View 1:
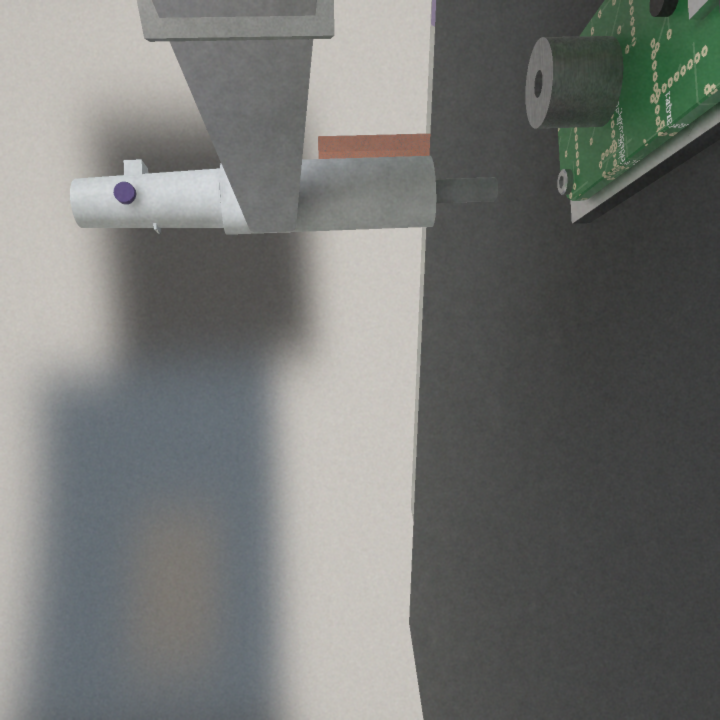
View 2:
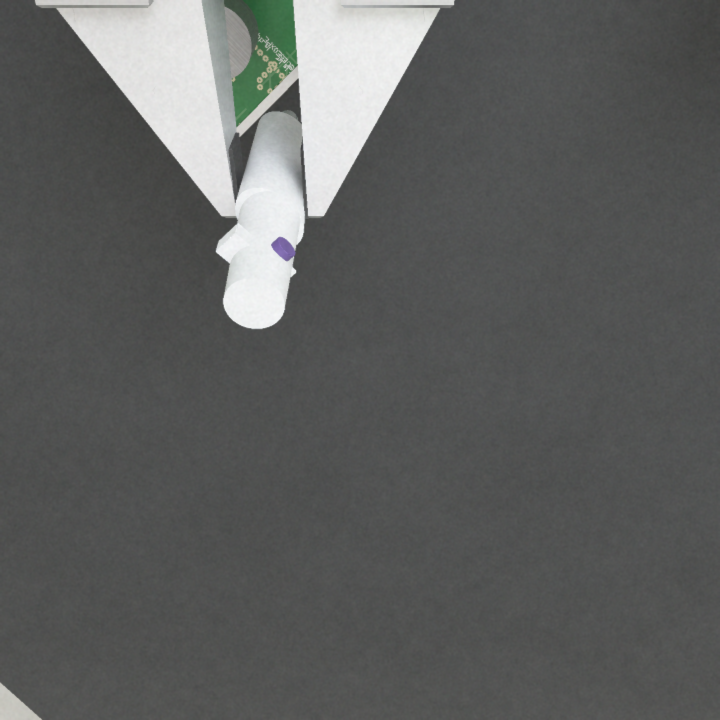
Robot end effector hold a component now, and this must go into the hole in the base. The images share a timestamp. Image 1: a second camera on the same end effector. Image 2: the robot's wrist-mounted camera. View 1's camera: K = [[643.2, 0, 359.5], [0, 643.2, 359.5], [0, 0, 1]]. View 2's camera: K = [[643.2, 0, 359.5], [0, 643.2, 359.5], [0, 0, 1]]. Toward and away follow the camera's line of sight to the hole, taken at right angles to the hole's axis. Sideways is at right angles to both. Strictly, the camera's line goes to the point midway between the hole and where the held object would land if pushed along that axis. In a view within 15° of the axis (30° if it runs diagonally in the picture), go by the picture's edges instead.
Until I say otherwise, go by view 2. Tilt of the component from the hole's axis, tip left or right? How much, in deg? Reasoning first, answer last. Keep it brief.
Tip at [288, 119]
50 mm back along its center line: [272, 207]
If it were straight, that would be at [266, 208]
The difference has a component of 4.5 px right
At about 5.22 px/mm, that's 4.5 / 5.22 = 0.9 mm
Its tail end leans asin(0.9 / 50) = 1° that way, so its tip points left
Final answer: 1° left
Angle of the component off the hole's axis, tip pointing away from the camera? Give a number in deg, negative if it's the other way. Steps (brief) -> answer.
Tip at [288, 119]
50 mm back along its center line: [272, 207]
If it were straight, that would be at [266, 208]
The difference has a component of 3.7 px closer to the camera
At about 4.61 px/mm, that's 3.7 / 4.61 = 0.8 mm
Its tail end leans asin(0.8 / 50) = 1° that way, so its tip points farther from the camera
Final answer: 1
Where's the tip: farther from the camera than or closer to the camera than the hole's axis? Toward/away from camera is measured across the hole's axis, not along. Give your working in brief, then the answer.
View 2: tip at [288, 119], hole at [216, 43]
View 1: tip at [495, 189], hole at [538, 84]
Let g be the gap along the axis, d the offset away from view 2's camera, and s the offset to the right in view 2
s ≈ 23.3 mm
In view 2 it looks 3.0 mm out along the axis: 0.3 g + 0.93 d - 0.2 s = 3.0
In view 1 it looks 7.0 mm out along the axis: 0.95 g + 0.22 d - 0.21 s = 7.0
Solving: g = 11.5 mm, d = 4.5 mm
Final answer: farther
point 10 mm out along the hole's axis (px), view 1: [492, 85]
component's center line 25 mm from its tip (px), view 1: [374, 193]
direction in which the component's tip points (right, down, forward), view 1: [1.00, -0.05, 0.07]
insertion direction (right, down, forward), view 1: [1.00, -0.04, 0.05]
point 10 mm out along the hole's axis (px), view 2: [209, 53]
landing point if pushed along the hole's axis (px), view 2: [291, 104]
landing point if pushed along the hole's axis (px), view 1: [549, 187]
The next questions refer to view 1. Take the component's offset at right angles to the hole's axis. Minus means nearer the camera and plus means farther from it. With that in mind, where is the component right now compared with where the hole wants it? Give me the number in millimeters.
-11.7 mm
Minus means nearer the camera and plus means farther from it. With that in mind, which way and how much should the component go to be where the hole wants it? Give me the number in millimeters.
+11.7 mm
